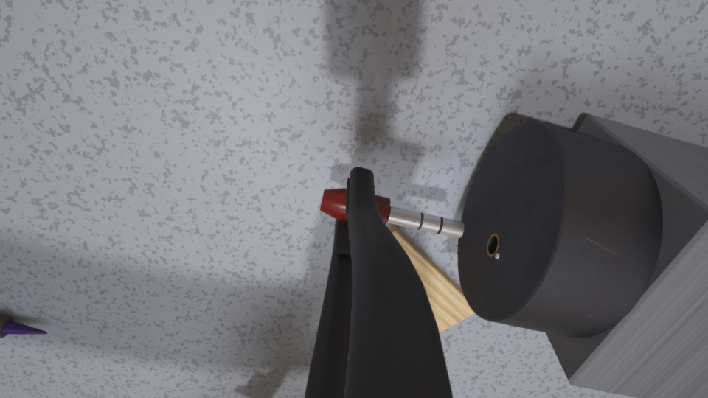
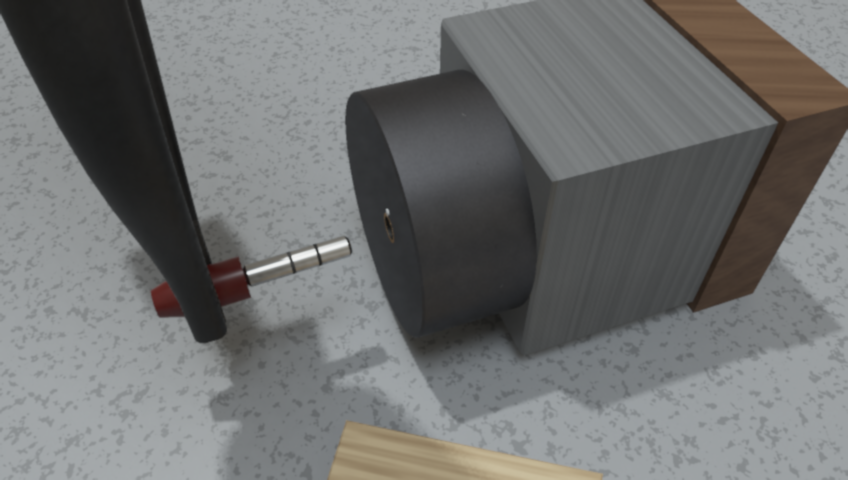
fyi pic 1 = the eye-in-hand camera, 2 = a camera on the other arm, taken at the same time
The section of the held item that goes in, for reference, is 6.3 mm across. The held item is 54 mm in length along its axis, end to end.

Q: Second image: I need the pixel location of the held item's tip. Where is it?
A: [349, 245]
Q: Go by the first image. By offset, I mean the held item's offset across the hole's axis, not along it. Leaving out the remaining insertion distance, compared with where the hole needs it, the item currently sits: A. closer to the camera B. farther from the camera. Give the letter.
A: B
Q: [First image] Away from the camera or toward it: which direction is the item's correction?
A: Toward the camera.
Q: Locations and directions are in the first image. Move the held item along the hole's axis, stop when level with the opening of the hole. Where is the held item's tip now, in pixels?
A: [491, 237]
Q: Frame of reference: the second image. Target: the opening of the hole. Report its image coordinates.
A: [389, 228]
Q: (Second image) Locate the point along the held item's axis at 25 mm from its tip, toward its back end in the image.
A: [262, 271]
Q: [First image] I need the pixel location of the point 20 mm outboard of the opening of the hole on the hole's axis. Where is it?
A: [442, 233]
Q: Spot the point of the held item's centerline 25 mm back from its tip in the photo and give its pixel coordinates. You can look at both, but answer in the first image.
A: [398, 216]
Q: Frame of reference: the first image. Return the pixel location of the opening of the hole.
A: [492, 245]
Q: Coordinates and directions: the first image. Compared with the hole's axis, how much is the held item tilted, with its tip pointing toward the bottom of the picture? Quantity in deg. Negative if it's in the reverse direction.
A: -1
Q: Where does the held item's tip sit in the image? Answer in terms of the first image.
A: [463, 230]
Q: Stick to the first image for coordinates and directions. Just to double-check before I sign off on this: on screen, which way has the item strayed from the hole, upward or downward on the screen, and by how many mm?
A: Upward, 3 mm
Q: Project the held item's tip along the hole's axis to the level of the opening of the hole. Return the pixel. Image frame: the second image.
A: [388, 234]
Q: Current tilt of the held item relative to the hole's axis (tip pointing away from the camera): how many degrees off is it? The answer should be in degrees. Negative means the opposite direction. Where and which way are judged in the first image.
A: -2
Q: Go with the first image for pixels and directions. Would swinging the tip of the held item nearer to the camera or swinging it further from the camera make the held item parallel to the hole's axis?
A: Further
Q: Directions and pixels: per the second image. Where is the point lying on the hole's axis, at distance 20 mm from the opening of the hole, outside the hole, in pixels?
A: [319, 246]
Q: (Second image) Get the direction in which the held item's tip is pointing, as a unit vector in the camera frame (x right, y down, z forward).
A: [0.93, -0.29, 0.23]
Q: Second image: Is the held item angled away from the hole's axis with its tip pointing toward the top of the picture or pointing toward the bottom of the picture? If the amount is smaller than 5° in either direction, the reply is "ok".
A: ok
